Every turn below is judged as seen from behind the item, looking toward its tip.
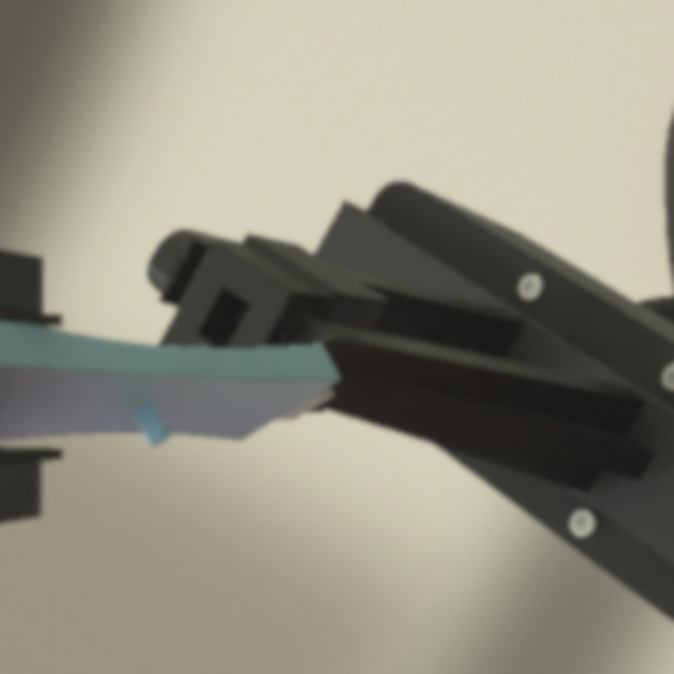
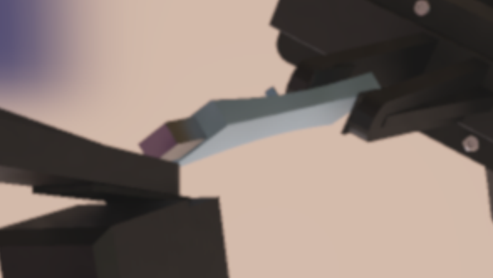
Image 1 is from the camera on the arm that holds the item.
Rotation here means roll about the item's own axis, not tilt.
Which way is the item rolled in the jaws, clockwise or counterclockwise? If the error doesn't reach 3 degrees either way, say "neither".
counterclockwise
